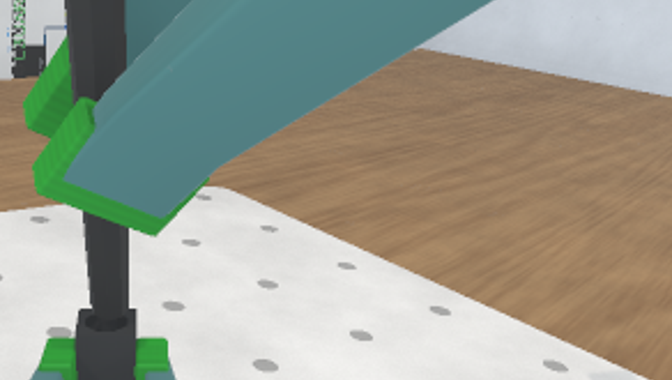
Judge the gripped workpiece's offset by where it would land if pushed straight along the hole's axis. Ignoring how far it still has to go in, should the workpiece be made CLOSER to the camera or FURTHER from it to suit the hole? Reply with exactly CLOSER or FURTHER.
CLOSER
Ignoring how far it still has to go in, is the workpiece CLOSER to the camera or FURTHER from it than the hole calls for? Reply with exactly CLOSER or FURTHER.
FURTHER
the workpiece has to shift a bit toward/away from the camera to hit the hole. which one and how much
toward, 2.9 mm
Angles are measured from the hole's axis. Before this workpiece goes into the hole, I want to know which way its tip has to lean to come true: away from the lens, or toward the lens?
Toward the lens
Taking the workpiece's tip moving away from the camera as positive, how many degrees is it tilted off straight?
28°
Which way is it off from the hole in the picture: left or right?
Right
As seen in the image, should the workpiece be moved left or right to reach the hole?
Left
